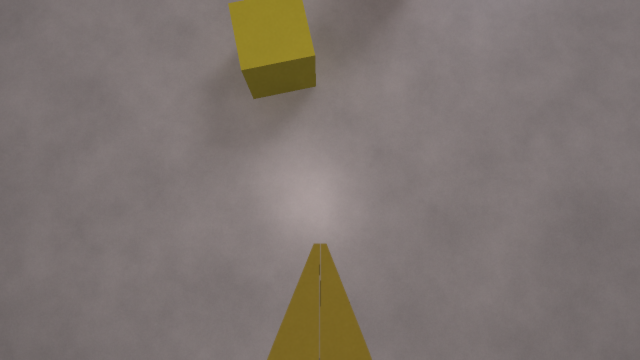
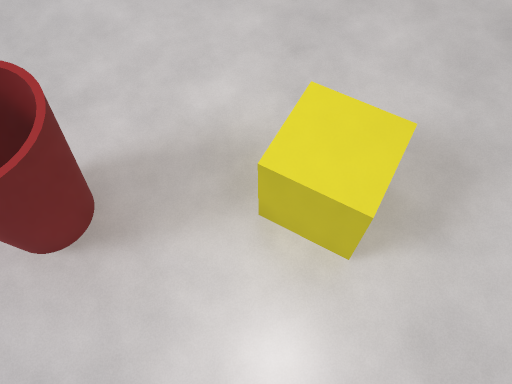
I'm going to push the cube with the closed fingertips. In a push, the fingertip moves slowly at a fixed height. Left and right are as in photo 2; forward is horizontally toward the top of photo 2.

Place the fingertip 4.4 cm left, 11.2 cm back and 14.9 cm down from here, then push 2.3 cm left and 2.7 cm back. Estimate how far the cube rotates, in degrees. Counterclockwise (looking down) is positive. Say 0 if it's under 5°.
-13
